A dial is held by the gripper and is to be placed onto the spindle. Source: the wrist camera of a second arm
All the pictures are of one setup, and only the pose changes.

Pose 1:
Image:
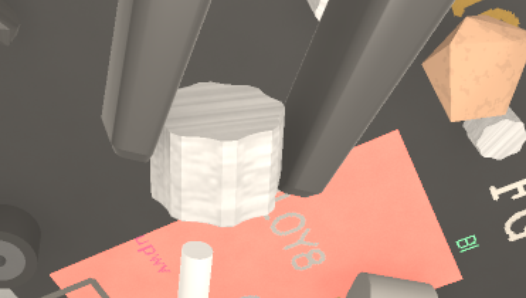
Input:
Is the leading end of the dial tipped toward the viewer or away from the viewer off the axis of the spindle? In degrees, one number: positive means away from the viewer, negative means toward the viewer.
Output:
2
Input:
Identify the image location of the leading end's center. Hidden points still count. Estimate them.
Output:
[214, 191]
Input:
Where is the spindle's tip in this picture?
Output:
[197, 249]
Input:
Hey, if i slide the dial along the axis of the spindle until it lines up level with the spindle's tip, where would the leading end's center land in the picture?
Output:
[207, 258]

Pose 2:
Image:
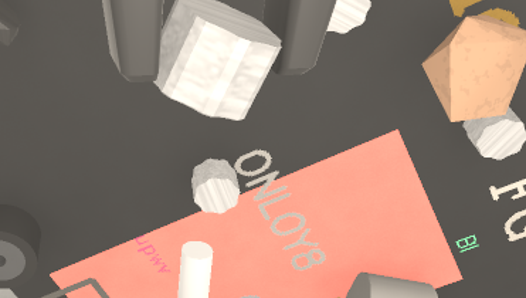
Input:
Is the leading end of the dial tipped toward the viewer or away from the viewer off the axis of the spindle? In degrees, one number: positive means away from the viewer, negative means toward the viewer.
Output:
-4
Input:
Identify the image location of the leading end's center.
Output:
[195, 91]
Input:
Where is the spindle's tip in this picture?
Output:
[197, 249]
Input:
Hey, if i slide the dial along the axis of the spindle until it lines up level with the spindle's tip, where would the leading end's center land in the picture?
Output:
[186, 192]

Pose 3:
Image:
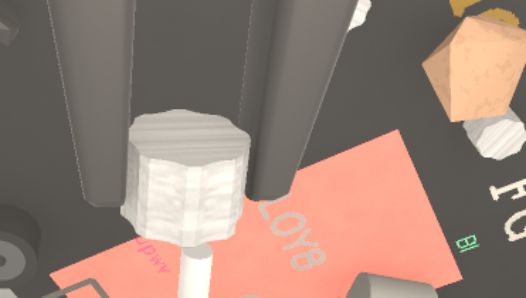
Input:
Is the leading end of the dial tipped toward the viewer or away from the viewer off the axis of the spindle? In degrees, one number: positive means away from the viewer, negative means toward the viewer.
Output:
0
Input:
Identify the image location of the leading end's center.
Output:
[180, 213]
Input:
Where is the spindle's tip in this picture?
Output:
[197, 249]
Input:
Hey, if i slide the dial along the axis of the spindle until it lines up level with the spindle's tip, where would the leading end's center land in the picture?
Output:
[178, 243]

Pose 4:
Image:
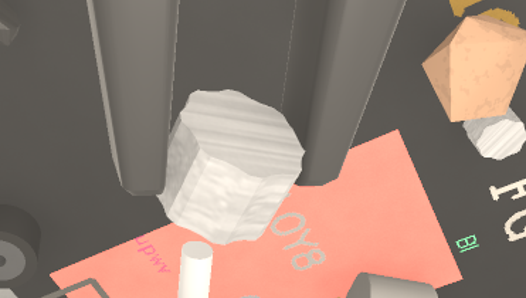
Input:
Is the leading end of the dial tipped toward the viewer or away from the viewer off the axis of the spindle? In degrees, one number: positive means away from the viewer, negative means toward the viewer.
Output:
10
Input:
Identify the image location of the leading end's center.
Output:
[208, 197]
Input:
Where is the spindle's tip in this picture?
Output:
[197, 249]
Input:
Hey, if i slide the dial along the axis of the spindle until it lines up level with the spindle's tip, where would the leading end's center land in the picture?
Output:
[203, 254]

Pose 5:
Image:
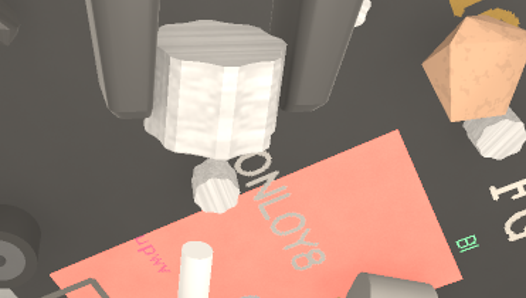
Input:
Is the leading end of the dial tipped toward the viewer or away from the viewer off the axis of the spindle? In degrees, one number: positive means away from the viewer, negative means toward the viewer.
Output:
0
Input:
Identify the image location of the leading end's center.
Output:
[209, 129]
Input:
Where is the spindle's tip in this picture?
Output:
[197, 249]
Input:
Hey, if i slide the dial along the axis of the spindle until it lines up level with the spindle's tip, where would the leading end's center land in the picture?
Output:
[197, 249]

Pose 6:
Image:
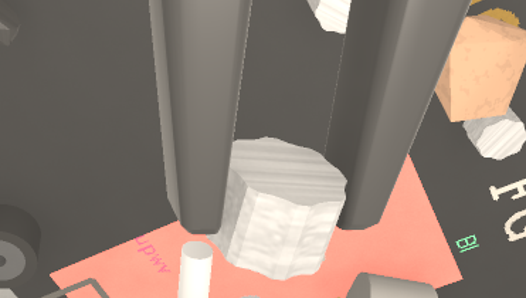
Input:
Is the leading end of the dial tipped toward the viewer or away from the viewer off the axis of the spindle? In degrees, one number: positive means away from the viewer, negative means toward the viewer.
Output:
1
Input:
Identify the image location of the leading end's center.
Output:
[262, 241]
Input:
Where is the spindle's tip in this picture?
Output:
[197, 249]
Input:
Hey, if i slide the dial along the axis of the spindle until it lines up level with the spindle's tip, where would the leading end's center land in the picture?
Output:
[261, 248]

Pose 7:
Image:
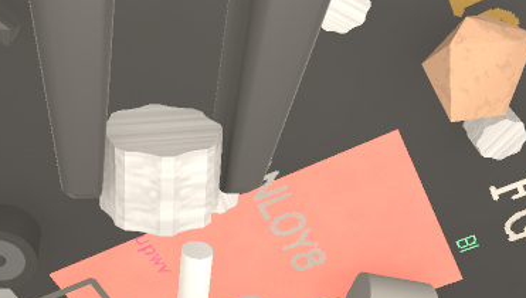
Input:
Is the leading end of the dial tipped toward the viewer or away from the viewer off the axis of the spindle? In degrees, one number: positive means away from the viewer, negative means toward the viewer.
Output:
-1
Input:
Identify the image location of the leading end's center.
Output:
[158, 205]
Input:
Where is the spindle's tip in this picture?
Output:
[197, 249]
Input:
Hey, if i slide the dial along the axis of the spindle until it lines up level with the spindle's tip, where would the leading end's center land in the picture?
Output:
[157, 231]

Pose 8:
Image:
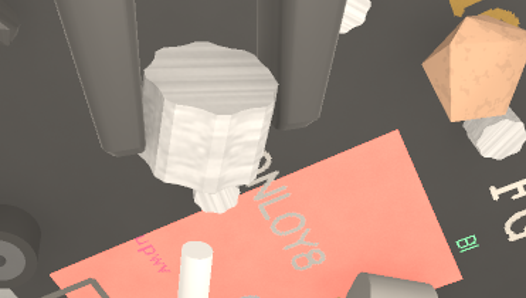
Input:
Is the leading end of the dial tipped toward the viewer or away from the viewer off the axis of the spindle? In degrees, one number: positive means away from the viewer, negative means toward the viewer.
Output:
9
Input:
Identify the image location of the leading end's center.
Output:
[198, 152]
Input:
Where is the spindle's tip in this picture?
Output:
[197, 249]
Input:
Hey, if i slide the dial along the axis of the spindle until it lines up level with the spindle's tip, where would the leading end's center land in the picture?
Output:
[190, 246]
